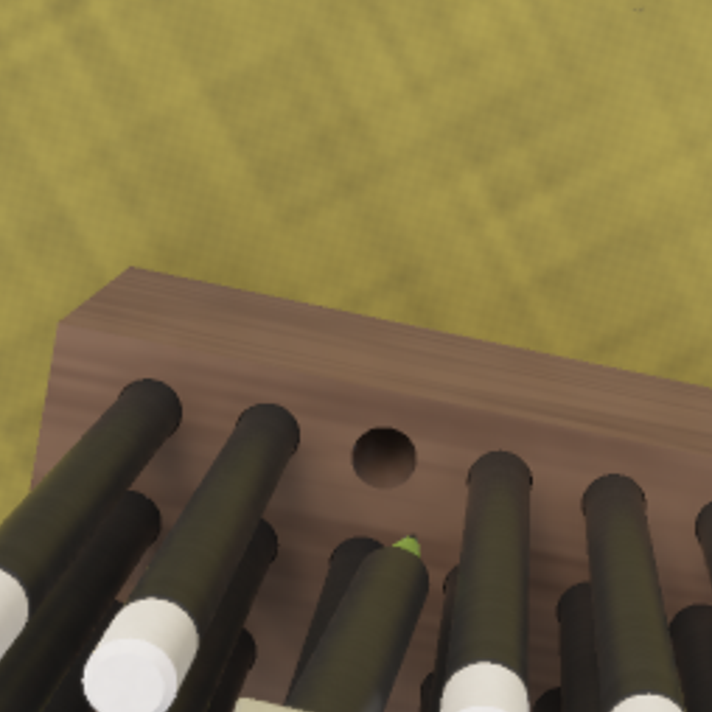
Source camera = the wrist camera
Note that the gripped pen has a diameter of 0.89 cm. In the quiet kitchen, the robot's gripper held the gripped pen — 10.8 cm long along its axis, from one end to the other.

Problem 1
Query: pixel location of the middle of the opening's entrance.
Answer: [384, 458]
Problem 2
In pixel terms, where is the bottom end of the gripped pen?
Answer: [413, 536]
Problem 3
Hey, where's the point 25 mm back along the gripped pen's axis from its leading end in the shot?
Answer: [383, 603]
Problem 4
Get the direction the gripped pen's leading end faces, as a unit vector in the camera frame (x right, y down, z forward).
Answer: [0.02, -0.10, 0.99]
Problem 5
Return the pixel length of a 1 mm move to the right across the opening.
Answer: 6.9
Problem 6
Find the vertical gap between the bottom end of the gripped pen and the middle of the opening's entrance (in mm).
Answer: 21
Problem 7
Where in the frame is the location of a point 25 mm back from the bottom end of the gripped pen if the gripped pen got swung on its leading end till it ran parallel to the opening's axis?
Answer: [396, 620]
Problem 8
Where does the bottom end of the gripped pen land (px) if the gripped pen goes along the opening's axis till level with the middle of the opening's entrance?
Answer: [425, 480]
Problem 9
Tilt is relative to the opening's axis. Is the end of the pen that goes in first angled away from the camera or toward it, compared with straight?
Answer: away
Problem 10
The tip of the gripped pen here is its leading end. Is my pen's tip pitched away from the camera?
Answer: Yes.
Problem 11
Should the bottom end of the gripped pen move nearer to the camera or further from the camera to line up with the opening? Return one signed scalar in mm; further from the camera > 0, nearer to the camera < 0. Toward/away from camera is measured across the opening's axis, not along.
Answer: -2
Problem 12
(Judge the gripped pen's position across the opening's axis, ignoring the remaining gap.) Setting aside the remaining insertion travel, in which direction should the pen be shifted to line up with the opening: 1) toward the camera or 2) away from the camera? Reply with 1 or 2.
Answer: 1
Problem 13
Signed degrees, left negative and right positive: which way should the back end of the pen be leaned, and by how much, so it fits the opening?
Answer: +4°
